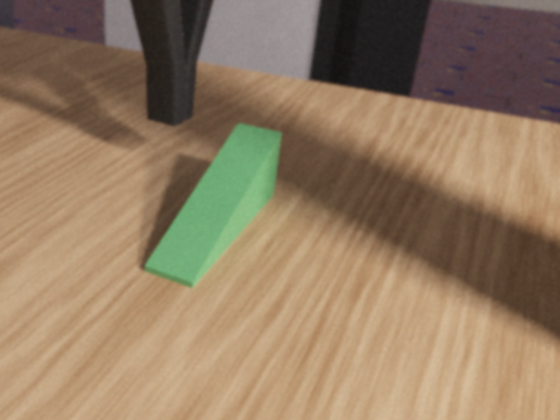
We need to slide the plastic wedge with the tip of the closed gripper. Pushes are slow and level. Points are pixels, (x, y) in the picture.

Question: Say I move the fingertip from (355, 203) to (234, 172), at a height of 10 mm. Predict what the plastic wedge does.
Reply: It slides, and turns counterclockwise by about 30° (seen from above).
